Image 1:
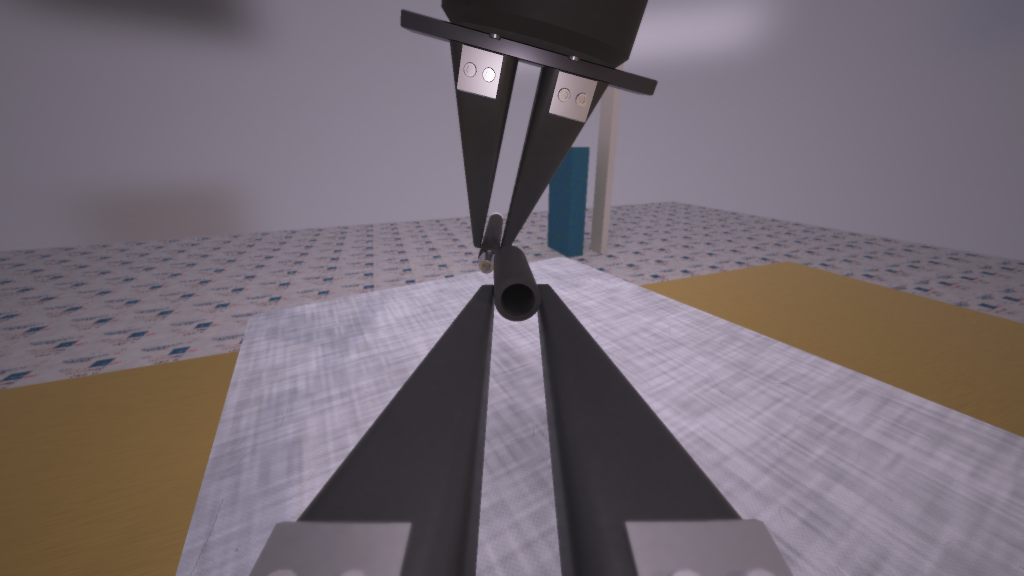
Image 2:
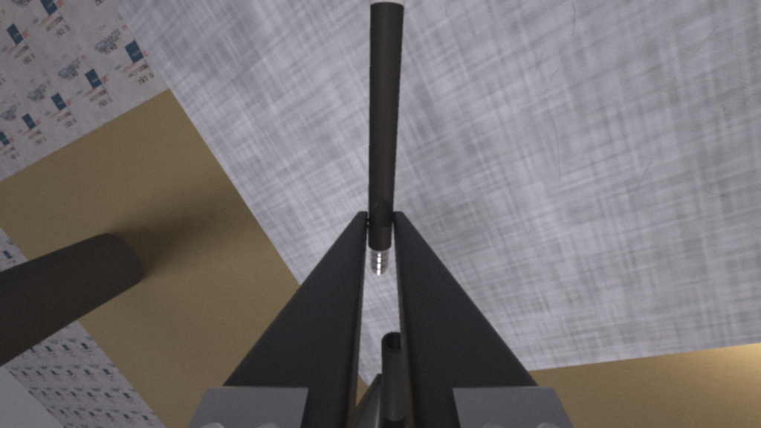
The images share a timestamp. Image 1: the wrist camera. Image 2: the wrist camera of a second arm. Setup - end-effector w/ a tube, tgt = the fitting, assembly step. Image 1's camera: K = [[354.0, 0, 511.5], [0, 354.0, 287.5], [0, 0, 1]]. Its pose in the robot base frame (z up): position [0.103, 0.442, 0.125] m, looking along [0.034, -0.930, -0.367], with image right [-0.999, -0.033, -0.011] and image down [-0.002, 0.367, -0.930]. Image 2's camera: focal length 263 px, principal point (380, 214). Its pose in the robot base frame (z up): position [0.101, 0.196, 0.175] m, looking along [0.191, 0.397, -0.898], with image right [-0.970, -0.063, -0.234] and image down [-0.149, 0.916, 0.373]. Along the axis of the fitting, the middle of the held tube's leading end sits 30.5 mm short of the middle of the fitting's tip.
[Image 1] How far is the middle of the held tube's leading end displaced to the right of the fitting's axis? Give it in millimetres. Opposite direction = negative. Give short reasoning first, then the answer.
Leading end at (509, 261), fitting at (486, 266)
Gap along the axis ≈ 30.5 mm
Pushed straight on, it lands at (510, 241)
Its miss has a component of 20.4 px to the right
Scale that way ≈ 2.02 px/mm
Offset = 20.4 / 2.02 = 10.1 mm
Final answer: 10.1
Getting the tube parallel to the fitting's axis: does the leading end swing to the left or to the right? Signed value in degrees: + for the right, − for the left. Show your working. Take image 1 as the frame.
Leading end at (509, 261)
30 mm back along its center line: (514, 283)
If it were straight, that would be at (508, 291)
The difference has a component of 4.3 px to the right
At about 3.03 px/mm, that's 4.3 / 3.03 = 1.4 mm
Its tail end leans asin(1.4 / 30) = 3° that way, so its leading end points to the left
Final answer: 3
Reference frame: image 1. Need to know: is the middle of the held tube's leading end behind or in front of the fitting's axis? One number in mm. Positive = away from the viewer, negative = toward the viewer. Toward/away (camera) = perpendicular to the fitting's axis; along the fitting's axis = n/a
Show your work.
Image 1: leading end at (509, 261), fitting at (486, 266)
Image 2: leading end at (395, 341), fitting at (378, 269)
Let g be the gap along the axis, d the offset away from image 1's camera, and s the offset to the right in image 1
s ≈ 10.1 mm
In image 1 it looks -4.1 mm out along the axis: 0.35 g + 0.93 d - 0.08 s = -4.1
In image 2 it looks 33.8 mm out along the axis: 0.8 g - 0.6 d + 0.04 s = 33.8
Solving: g = 30.5 mm, d = -15.0 mm
Final answer: -15.0
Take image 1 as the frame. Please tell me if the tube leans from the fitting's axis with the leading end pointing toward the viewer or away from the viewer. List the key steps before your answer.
If it were straight, the tube would be seen about 19° from end-on
It's seen about 14° from end-on
Its tail end leans 19 - 14 = 5° toward the viewer, so its leading end points away from the viewer
Final answer: Away
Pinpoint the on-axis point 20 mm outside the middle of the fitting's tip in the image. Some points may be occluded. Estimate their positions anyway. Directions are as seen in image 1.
(483, 282)
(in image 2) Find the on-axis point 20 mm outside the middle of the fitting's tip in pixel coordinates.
(377, 301)
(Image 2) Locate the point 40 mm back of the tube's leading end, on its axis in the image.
(394, 400)
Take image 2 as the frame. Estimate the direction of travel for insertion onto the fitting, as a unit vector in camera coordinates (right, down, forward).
[0.03, -0.91, -0.42]
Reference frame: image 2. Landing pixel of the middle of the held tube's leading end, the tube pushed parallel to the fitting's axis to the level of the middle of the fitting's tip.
(398, 292)
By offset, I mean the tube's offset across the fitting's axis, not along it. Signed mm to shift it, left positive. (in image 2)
9.6 mm
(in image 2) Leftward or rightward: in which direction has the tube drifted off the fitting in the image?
Rightward
